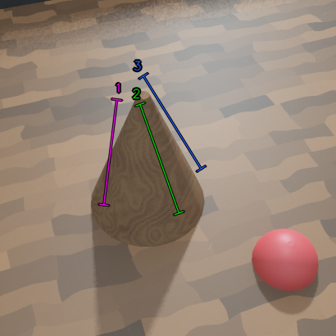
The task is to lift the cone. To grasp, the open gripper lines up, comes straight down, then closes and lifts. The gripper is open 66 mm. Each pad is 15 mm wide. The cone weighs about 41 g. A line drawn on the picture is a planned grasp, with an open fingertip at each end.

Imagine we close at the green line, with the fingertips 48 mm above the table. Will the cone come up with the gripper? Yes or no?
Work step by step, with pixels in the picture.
Open fingertips: [140, 104] and [178, 213]
Way in: clear.
The fingers overlap it by 21 mm from their tips.
Width at the pads: 21 mm
Once gripped, the pads press on it about 20° from head-on.
Weight: about 41 g
Center of mass: [146, 174], 2 mm horizontally from the middle of where it's gripped
The pads can hold that.
Answer: Yes
